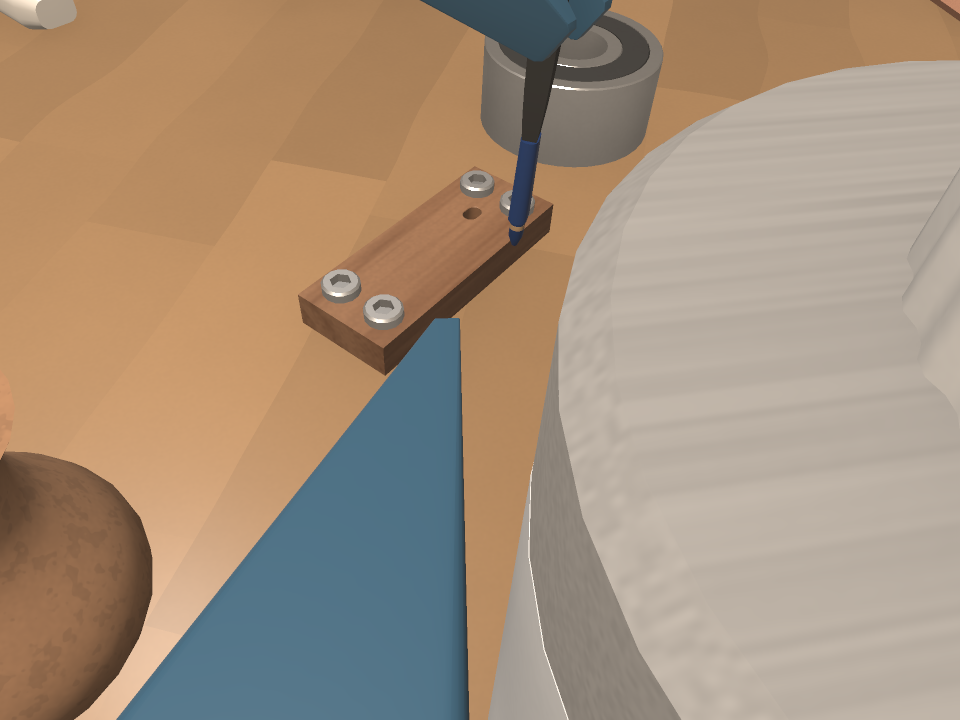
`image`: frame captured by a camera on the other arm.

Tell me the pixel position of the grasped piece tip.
(514,243)

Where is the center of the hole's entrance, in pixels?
(472,212)

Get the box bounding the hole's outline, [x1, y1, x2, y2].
[462, 206, 481, 219]

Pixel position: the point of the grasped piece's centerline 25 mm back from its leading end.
(536,104)

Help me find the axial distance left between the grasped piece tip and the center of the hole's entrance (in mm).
5 mm

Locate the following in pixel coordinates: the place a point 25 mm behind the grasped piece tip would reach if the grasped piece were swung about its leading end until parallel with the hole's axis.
(528,110)

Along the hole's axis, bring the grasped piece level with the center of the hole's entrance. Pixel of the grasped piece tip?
(512,267)

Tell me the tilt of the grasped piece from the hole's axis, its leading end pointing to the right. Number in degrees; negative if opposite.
-3

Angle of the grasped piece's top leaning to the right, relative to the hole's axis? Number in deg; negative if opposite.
3

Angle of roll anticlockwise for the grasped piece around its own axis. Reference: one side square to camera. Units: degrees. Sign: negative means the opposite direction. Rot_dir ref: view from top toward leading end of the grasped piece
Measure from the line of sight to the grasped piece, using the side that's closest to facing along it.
-6

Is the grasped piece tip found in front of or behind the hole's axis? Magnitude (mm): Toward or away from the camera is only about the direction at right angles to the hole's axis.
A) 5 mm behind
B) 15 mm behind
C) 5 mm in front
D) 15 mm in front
D

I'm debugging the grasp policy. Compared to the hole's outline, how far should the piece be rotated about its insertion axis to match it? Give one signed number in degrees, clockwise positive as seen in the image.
24°

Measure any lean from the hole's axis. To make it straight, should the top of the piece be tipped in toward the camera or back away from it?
It should be tipped 4 degrees in toward the camera.

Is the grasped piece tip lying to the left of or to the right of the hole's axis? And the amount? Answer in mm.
right, 8 mm

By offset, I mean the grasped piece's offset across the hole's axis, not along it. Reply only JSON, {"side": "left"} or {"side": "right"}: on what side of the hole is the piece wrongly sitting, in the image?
{"side": "right"}
